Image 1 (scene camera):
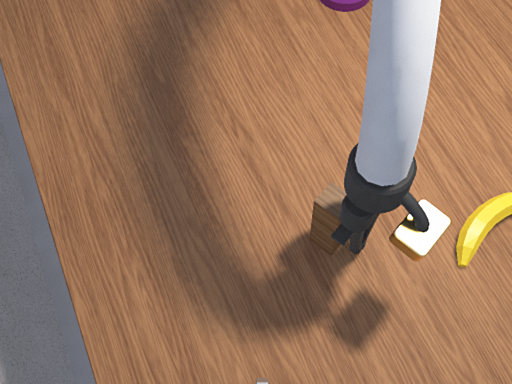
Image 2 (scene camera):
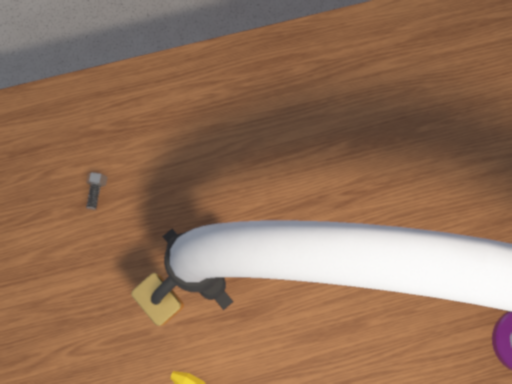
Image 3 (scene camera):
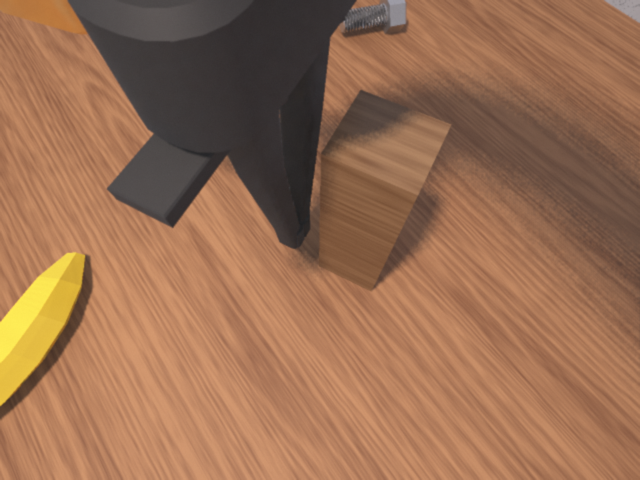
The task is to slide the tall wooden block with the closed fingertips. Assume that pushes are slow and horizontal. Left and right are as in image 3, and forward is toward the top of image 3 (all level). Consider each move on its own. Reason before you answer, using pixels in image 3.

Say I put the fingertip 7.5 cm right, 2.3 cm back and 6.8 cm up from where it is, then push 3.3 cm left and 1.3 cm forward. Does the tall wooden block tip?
Center of mass: [367, 214]
Path: [469, 215] to [385, 187]
The push is 8.4 cm up, and the edge of the base is 1.8 cm past the center of mass.
Tipping takes table friction over about 0.2, and most tables have more.
Answer: Yes.

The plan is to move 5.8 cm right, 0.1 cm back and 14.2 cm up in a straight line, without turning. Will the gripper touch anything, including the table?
Path of the gripper's tip: [294, 232] to [495, 3]
Height above the table: 1.6 cm to 15.8 cm
After 3.7 cm, a finger hits the tall wooden block at [326, 205].
Answer: Yes

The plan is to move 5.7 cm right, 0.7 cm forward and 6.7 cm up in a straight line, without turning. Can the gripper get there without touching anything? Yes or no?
Path of the gripper's tip: [294, 232] to [416, 155]
Height above the table: 1.6 cm to 8.3 cm
After 2.4 cm, a finger hits the tall wooden block at [328, 216].
Answer: No
